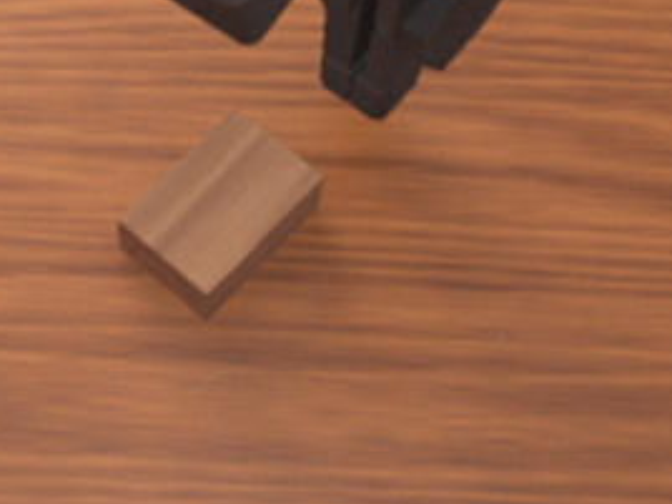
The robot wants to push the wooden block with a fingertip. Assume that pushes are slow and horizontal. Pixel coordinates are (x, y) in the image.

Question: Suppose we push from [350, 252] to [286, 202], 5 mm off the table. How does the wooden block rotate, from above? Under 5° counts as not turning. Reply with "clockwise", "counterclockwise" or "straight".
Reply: counterclockwise
